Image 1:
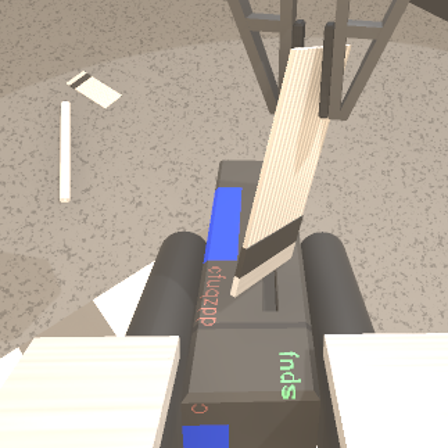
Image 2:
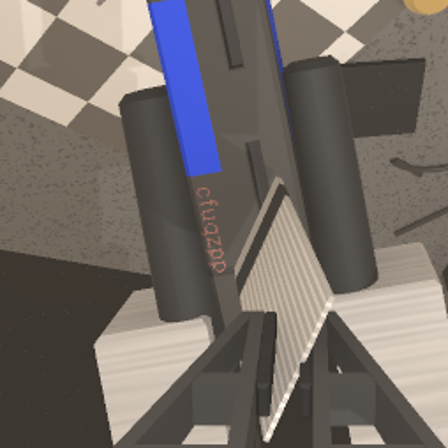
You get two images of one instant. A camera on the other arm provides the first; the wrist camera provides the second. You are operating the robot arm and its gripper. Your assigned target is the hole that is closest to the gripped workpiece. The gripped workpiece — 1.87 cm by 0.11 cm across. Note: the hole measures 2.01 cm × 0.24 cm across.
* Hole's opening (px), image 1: (269, 276)
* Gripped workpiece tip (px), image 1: (262, 274)
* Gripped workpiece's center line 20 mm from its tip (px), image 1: (288, 181)
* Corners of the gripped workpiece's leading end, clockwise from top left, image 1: (229, 294), (286, 255), (291, 257), (234, 297)
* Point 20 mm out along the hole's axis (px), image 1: (272, 186)
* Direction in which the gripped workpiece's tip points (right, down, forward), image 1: [-0.25, 0.89, 0.39]
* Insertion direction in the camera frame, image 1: [-0.05, 0.90, 0.42]
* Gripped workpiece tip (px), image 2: (257, 223)
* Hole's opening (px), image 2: (262, 193)
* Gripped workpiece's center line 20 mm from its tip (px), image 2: (272, 274)
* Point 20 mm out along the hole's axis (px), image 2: (252, 243)
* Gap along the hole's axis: 3 mm
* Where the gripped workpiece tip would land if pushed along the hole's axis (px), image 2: (259, 215)
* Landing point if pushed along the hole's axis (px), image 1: (262, 289)
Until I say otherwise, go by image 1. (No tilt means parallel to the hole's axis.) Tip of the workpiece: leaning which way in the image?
Left
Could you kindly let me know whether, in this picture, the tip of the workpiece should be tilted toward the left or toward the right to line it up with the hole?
The tip should be tilted toward the right.
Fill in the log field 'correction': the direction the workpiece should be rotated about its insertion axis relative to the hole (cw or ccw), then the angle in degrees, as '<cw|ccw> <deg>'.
ccw 35.5
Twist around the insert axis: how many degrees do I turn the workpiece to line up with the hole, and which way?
35.5°, counterclockwise
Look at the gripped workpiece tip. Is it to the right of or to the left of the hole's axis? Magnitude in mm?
1 mm left
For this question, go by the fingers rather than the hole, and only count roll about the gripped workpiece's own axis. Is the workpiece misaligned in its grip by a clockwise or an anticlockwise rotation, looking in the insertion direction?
Clockwise
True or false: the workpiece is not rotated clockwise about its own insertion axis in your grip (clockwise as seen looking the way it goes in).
False
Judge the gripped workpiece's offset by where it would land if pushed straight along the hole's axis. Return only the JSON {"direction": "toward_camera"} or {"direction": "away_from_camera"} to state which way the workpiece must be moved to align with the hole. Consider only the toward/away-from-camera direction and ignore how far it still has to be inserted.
{"direction": "away_from_camera"}
